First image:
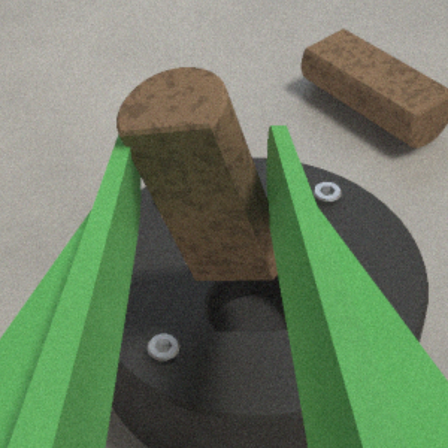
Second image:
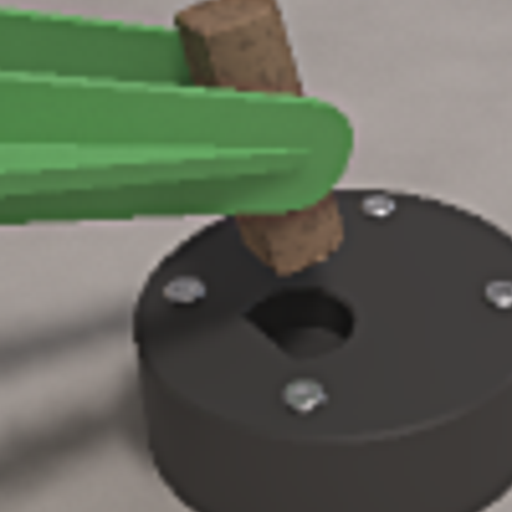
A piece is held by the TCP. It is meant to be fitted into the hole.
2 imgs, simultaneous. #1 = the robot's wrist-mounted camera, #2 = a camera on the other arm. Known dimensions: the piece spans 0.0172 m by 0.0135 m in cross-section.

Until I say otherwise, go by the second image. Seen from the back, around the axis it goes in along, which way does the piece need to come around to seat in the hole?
Counterclockwise
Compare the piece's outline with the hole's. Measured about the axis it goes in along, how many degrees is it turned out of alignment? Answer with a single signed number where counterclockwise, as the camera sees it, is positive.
-11 degrees
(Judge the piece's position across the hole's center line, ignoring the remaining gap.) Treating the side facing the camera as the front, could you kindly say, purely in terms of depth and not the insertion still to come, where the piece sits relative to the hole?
Behind it
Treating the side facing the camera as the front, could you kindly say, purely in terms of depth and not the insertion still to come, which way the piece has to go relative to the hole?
Toward the front
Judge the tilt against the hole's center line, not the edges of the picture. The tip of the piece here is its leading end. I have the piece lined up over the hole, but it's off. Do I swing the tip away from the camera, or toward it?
Away from the camera.
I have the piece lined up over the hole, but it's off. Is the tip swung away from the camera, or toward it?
Toward the camera.
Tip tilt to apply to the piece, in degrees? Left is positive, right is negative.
+12°
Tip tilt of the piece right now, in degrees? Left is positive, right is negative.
-12°
